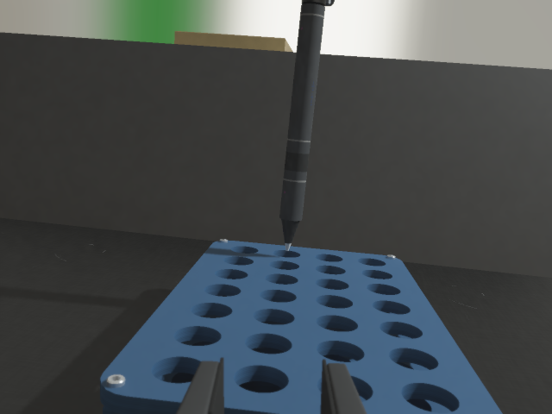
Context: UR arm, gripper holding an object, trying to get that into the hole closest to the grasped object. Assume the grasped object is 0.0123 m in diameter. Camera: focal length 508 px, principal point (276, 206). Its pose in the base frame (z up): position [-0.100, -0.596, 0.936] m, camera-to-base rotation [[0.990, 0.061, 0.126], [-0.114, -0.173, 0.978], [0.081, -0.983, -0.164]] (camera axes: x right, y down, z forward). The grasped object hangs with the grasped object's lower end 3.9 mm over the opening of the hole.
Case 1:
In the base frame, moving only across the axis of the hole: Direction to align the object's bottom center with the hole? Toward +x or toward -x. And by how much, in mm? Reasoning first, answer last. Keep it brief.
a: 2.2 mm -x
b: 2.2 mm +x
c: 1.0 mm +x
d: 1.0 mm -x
Move to the right ≈ -0.3 mm, along [0.99, -0.16, 0.00]
Move further from the camera ≈ 8.3 mm, along [0.16, 0.99, 0.00]
x: -0.3 × 0.99 + 8.3 × 0.16 = 1.0 mm
Final answer: c
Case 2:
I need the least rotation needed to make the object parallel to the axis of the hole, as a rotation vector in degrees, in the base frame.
[-1, -1, 0]
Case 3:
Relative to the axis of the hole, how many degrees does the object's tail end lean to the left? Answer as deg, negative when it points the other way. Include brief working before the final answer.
Bottom at (287, 250)
50 mm back along its center line: (296, 159)
If it were straight, that would be at (295, 159)
The difference has a component of 1.7 px to the right
At about 1.89 px/mm, that's 1.7 / 1.89 = 0.9 mm
Its tail end leans asin(0.9 / 50) = 1° that way, so its bottom points to the left
Final answer: -1
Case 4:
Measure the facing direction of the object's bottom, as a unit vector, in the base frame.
[-0.02, 0.01, -1.00]
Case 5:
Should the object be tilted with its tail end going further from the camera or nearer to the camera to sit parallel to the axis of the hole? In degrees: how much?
0°
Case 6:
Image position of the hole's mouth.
(286, 253)
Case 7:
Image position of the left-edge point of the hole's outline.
(272, 252)
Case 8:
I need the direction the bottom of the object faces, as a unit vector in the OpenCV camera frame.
[-0.10, 0.98, 0.17]
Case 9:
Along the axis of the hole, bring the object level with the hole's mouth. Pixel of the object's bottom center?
(286, 257)
